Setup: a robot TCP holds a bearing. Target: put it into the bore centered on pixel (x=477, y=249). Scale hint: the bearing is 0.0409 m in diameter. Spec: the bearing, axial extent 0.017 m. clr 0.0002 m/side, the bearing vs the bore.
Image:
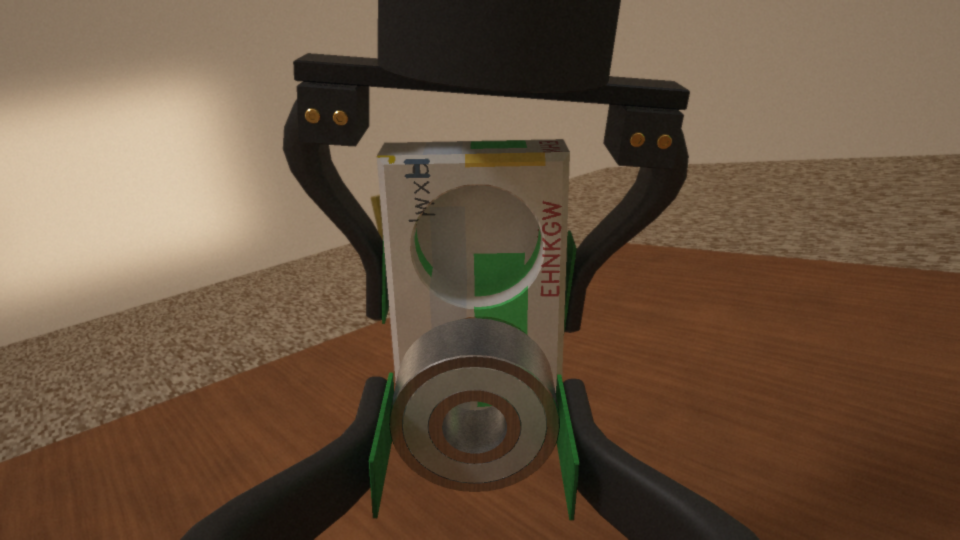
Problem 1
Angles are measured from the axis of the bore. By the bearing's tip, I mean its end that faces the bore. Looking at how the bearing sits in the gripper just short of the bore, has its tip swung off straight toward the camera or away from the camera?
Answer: Its tip has swung 2° toward the camera.

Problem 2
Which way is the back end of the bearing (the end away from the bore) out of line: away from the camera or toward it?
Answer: Away from the camera

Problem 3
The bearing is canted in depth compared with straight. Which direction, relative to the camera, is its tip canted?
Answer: Toward the camera

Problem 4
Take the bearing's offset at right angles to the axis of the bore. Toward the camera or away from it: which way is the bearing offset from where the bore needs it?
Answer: Away

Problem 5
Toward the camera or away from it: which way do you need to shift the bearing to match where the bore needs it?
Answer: Toward

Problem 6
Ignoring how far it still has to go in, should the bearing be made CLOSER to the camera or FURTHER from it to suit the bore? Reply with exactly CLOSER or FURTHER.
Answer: CLOSER
